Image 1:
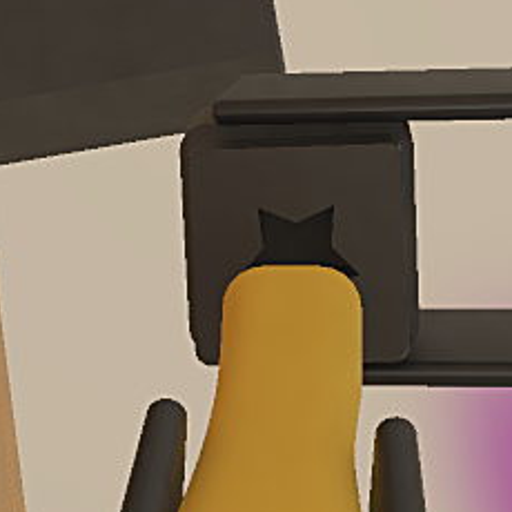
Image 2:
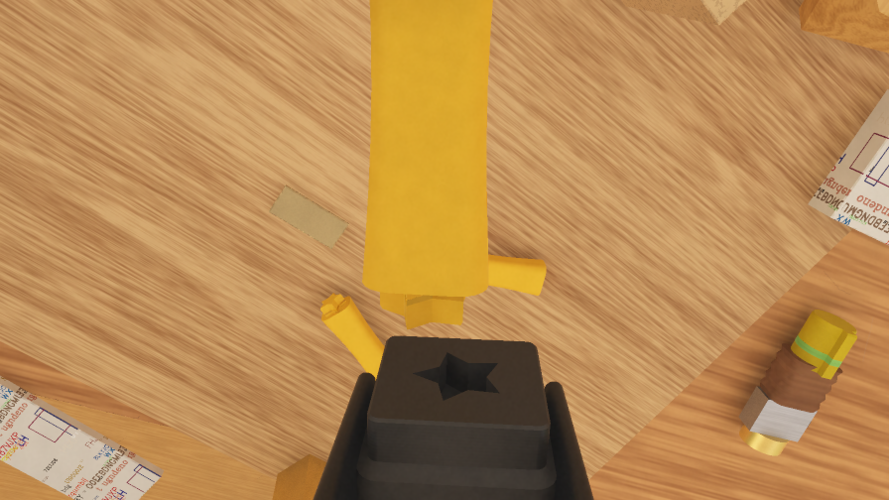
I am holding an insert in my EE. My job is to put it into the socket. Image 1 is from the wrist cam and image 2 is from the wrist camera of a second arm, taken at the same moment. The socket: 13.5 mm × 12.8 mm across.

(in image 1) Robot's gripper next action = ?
Shift the insert 5 mm toward the camera. Then slide it straight in.

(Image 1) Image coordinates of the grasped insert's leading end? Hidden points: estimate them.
[293, 332]

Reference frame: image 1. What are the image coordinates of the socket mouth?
[297, 257]

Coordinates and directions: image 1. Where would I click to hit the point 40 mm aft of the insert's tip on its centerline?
[278, 496]

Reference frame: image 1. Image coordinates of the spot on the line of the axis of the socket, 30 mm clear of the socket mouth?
[289, 345]

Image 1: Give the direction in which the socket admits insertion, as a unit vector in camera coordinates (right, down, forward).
[0.06, -0.14, 0.99]

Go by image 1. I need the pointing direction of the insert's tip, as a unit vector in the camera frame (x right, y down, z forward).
[0.06, -0.14, 0.99]

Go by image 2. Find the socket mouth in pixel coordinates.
[460, 375]

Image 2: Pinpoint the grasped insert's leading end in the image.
[426, 311]

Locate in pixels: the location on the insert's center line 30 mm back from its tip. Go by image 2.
[430, 97]

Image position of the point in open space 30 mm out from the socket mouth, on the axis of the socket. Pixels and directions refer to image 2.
[468, 177]

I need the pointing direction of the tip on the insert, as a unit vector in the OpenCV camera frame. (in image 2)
[-0.03, 0.94, 0.35]

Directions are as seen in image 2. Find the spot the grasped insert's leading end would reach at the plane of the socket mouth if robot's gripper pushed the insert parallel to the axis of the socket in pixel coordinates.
[425, 372]

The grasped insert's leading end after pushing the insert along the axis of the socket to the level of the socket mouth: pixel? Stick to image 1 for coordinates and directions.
[296, 303]

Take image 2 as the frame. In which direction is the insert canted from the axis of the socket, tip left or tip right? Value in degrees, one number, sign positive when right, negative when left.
0
